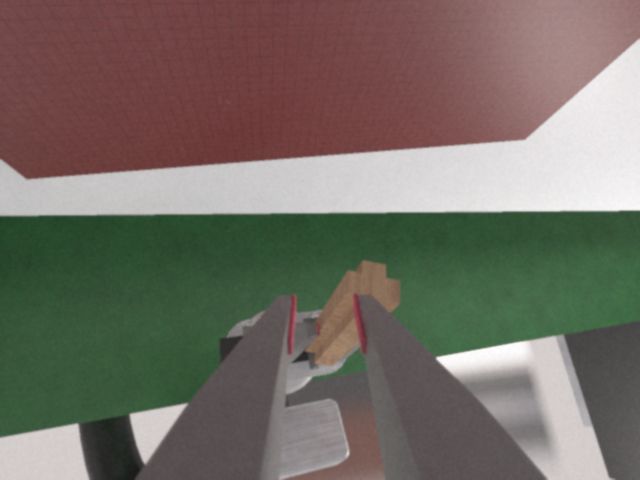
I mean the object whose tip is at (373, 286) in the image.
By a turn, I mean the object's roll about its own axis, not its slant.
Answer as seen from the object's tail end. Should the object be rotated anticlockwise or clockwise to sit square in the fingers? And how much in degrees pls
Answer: Clockwise, 17.8°

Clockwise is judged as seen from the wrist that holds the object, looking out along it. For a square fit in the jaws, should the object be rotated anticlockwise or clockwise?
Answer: Clockwise

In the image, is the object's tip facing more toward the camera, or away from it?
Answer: Toward
